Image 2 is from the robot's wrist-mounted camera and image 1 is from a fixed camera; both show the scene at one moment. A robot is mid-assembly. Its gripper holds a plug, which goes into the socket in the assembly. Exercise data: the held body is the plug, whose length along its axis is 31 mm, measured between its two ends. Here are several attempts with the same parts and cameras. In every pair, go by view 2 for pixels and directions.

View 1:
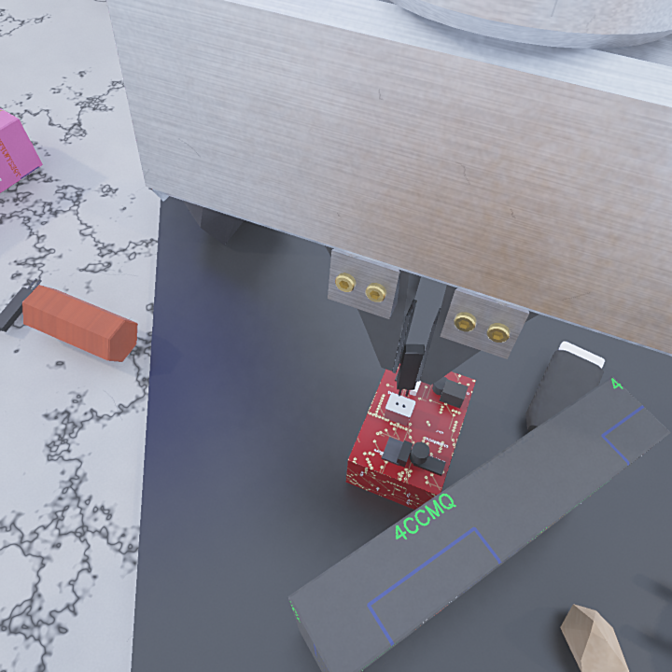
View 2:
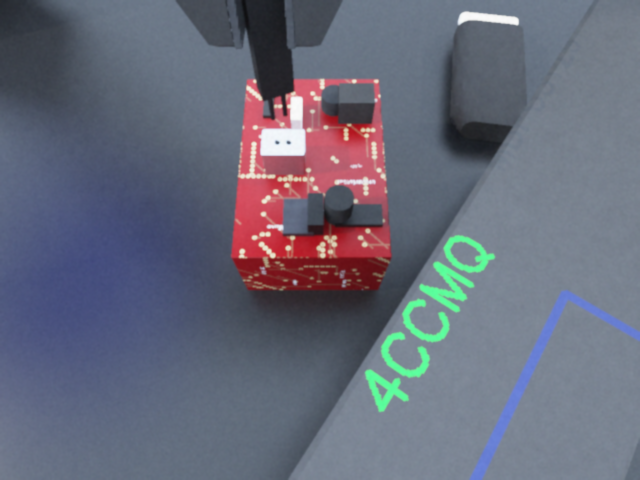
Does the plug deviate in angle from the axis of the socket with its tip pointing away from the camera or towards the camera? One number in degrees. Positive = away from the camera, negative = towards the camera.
0

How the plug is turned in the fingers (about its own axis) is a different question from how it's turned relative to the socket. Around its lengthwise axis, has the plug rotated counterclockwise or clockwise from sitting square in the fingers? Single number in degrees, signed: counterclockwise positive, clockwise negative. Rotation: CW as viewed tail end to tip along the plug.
21

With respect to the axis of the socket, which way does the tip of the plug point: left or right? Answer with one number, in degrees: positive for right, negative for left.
0

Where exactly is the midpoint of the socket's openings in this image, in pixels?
(283, 142)

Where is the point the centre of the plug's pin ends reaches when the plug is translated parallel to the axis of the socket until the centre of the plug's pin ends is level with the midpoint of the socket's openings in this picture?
(283, 148)

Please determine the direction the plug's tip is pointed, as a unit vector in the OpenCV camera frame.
[0.00, 0.40, 0.91]

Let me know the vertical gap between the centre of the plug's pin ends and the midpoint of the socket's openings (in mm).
10.4 mm

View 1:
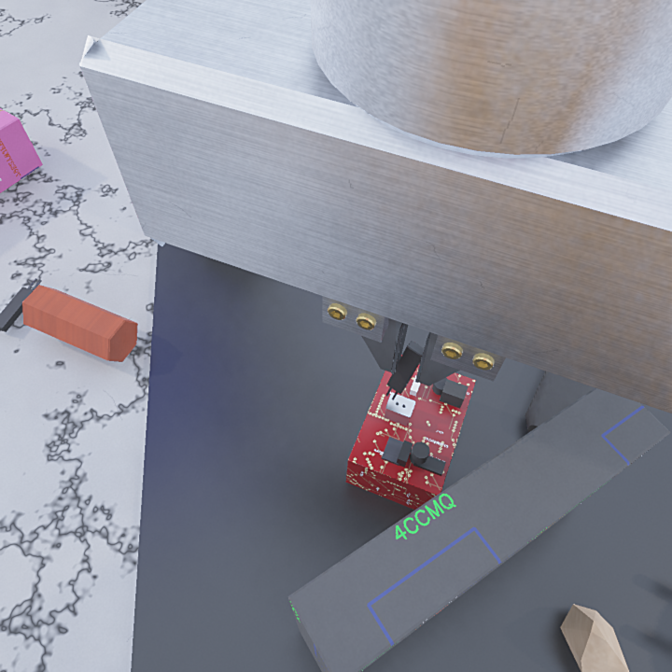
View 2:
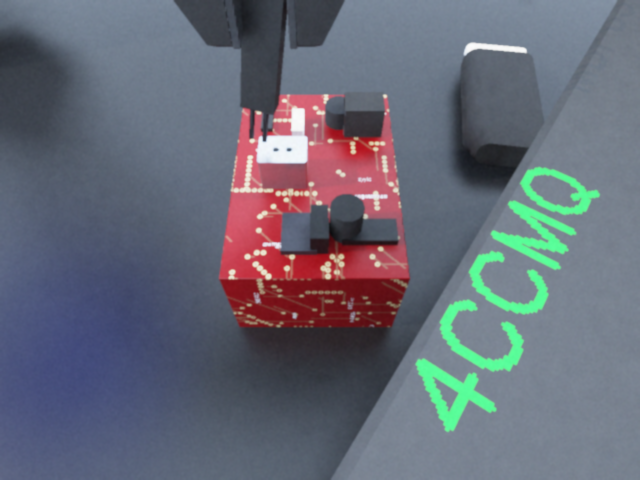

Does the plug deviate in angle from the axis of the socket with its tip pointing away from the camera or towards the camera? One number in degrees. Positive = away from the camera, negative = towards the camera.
-7

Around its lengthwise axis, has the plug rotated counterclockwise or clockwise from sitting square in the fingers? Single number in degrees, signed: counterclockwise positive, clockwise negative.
-11

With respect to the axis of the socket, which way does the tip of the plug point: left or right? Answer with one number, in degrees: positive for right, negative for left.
-10

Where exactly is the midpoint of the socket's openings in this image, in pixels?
(282, 149)

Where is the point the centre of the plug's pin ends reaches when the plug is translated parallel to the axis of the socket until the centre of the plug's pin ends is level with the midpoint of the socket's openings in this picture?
(259, 148)

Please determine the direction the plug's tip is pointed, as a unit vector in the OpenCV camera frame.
[-0.15, 0.65, 0.75]

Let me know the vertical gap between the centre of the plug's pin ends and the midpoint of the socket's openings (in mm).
2.5 mm

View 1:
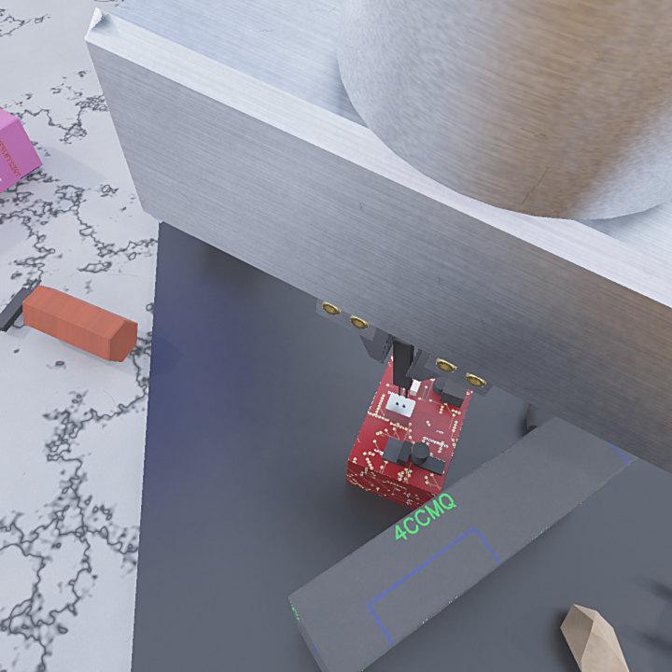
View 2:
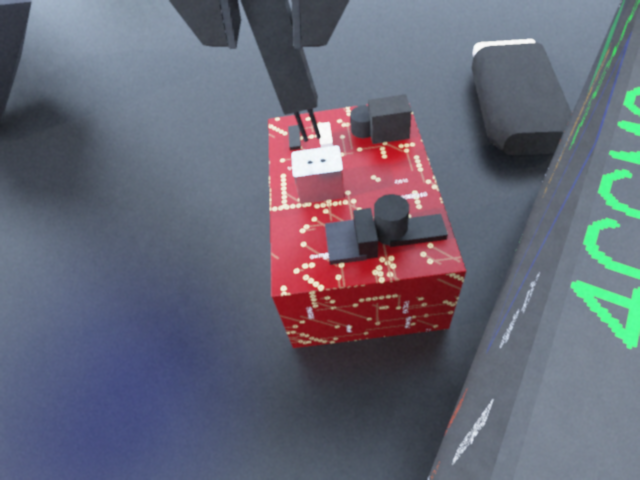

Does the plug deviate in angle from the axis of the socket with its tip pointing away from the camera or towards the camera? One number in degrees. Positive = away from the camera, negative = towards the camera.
-7

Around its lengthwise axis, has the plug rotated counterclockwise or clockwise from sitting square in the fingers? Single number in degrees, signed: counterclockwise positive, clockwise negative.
-1

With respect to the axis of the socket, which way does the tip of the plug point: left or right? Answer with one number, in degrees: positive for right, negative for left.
9

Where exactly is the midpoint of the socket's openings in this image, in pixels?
(316, 160)

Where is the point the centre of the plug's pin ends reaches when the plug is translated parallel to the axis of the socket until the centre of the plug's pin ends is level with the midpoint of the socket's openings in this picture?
(315, 156)

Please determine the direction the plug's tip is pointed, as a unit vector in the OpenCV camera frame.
[0.27, 0.65, 0.71]

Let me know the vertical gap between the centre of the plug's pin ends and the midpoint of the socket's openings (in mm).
4.5 mm

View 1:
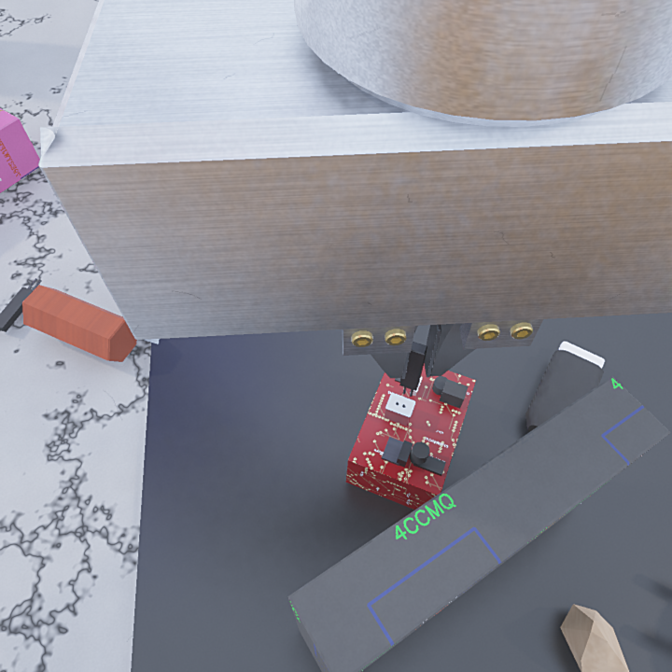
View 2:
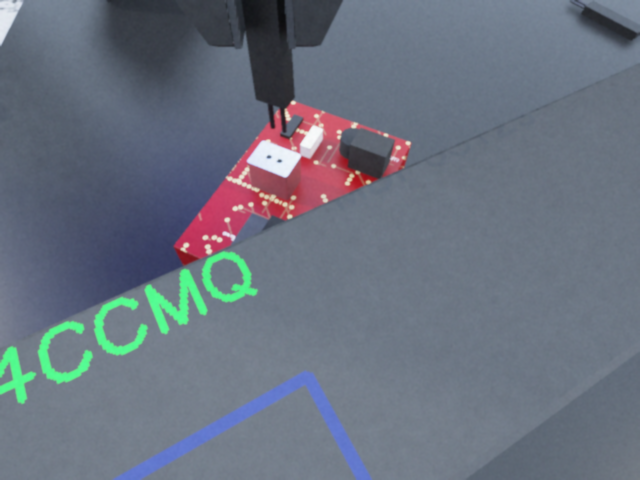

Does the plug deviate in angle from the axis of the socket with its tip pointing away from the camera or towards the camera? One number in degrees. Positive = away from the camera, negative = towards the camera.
-1

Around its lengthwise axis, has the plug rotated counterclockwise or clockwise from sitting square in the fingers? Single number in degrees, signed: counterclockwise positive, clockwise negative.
-26

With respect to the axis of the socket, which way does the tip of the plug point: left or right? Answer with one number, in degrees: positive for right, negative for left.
2

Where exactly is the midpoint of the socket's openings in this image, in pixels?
(274, 158)

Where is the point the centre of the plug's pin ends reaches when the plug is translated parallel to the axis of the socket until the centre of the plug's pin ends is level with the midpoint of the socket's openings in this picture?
(280, 159)

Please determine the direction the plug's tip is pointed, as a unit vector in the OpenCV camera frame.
[0.00, 0.54, 0.84]

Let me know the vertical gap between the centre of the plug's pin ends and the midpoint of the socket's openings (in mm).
8.6 mm
